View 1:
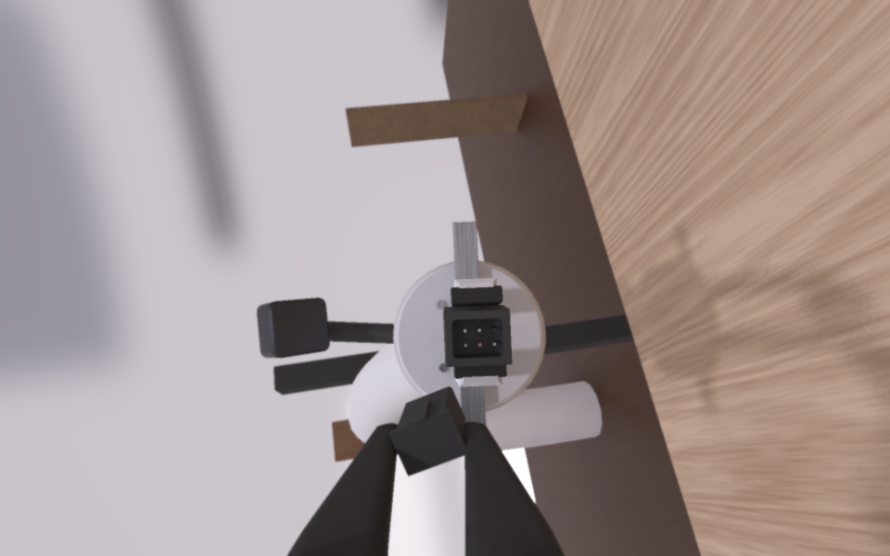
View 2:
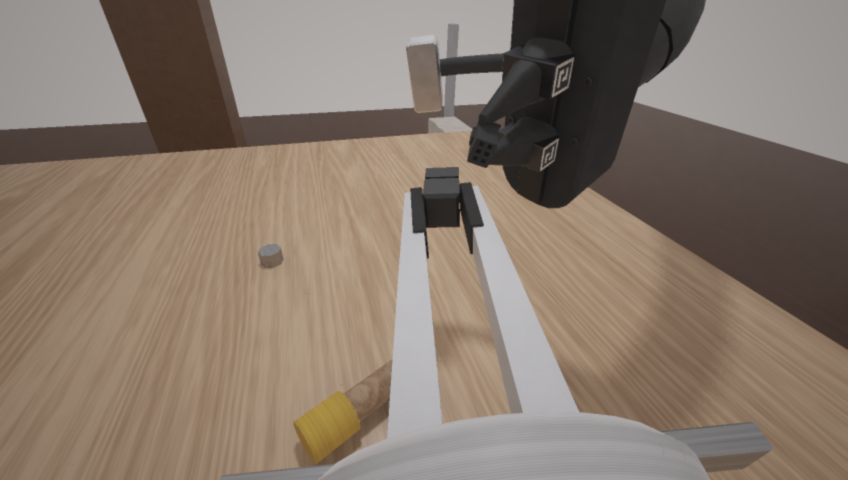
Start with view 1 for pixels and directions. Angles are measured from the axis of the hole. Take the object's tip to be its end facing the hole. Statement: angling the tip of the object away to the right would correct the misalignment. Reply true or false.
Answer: false
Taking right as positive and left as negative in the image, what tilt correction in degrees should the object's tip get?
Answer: -3°
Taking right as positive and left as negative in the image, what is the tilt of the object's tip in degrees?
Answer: 3°
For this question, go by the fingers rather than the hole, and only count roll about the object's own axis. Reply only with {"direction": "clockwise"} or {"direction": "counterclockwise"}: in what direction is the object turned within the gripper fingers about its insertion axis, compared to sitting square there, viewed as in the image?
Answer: {"direction": "counterclockwise"}
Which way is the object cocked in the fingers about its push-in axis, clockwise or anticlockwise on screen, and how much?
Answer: anticlockwise, 20°
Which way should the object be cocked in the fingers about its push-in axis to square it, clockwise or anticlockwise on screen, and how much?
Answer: clockwise, 20°
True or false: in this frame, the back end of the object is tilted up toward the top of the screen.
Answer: False
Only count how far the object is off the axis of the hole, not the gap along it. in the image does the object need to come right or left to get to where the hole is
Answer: right
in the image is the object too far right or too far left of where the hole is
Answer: too far left
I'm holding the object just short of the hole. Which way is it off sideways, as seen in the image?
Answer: Left.
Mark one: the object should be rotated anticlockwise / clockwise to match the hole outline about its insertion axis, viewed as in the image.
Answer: clockwise
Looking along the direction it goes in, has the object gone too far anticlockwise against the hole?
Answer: Yes
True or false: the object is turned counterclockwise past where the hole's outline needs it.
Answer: True
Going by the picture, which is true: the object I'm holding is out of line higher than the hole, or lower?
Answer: lower
